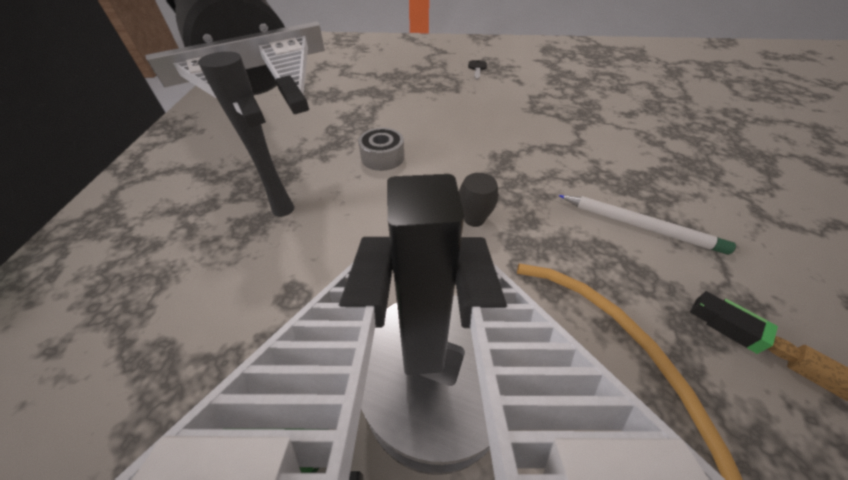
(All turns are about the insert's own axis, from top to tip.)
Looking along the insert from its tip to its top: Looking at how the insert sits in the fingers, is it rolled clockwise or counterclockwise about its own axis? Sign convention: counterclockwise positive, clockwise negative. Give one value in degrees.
-5
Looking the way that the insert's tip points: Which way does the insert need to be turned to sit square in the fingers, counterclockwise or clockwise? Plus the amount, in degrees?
5 degrees clockwise
